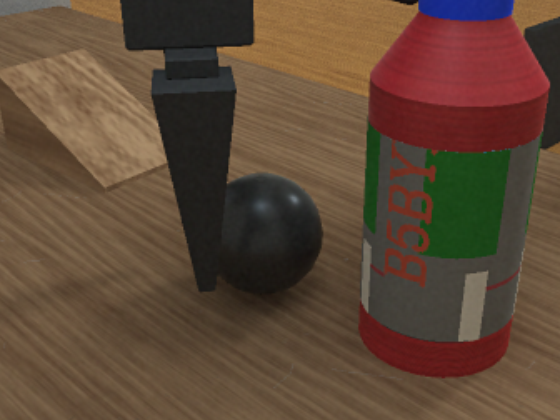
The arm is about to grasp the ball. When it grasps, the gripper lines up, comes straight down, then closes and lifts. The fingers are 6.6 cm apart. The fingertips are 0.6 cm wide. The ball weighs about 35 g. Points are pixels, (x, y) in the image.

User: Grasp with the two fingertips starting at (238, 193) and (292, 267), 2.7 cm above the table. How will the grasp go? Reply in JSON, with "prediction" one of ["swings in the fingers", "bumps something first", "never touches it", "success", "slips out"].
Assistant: {"prediction": "success"}
